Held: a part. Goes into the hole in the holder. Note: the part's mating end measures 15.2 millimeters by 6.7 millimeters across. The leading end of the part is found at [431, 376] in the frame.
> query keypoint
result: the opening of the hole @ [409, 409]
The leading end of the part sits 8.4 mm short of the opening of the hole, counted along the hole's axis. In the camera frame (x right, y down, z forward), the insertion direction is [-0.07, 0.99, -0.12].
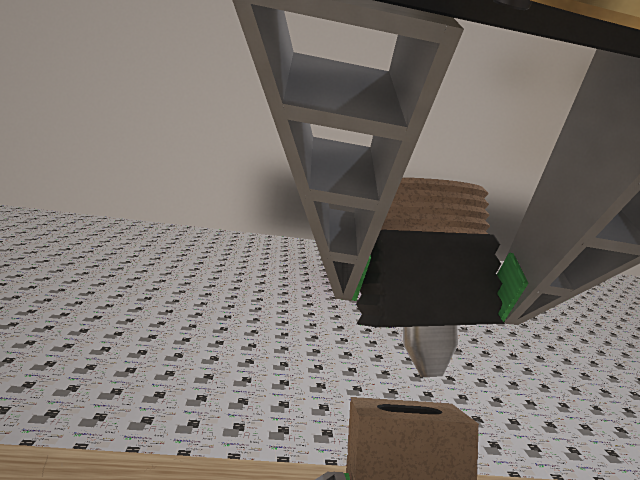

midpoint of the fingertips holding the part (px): [424, 296]
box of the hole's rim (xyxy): [379, 404, 440, 413]
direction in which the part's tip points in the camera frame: [0.01, 0.99, -0.12]
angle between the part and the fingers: 46 degrees
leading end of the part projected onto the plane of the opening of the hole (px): [430, 409]
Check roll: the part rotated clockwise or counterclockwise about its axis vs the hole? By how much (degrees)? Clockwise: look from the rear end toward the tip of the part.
17 degrees counterclockwise
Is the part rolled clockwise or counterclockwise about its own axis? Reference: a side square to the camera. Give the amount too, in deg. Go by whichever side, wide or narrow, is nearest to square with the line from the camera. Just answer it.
32 degrees counterclockwise
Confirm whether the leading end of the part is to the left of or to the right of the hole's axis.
right
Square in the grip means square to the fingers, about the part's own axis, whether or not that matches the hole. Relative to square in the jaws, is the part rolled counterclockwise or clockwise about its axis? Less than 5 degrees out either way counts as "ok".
counterclockwise
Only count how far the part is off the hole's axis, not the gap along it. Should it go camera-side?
Yes.
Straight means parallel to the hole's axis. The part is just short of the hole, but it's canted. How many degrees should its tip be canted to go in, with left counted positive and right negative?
+4°
